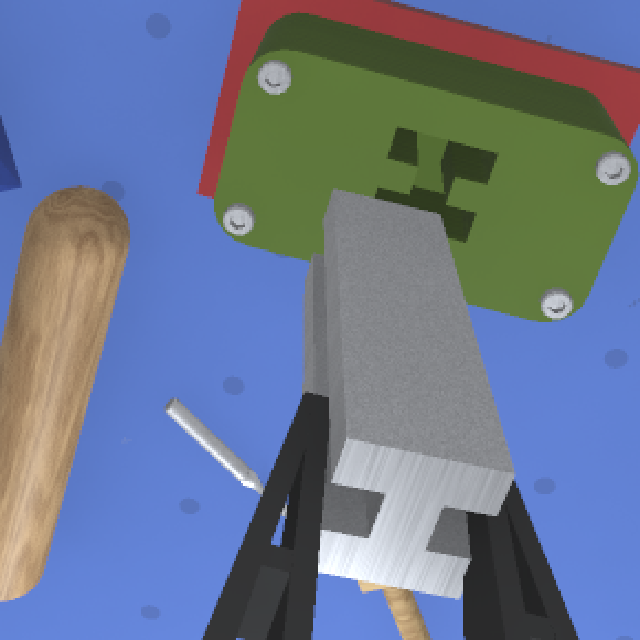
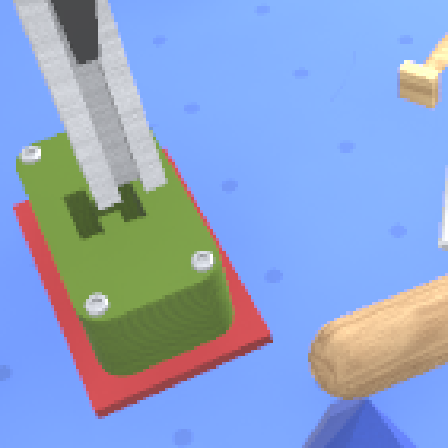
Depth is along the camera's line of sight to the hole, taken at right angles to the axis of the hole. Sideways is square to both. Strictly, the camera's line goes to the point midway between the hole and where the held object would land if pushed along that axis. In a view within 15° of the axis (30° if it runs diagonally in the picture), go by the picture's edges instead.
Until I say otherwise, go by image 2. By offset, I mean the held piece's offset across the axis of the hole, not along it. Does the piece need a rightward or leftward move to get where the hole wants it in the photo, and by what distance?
Leftward, 7.4 mm

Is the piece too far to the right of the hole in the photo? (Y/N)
Y

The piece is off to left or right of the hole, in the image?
Right

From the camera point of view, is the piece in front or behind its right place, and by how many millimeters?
In front, 8.7 mm

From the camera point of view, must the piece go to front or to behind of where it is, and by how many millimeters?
To behind, 8.7 mm

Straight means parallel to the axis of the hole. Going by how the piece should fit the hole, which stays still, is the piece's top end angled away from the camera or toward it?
The top end is angled 5 degrees away from the camera.
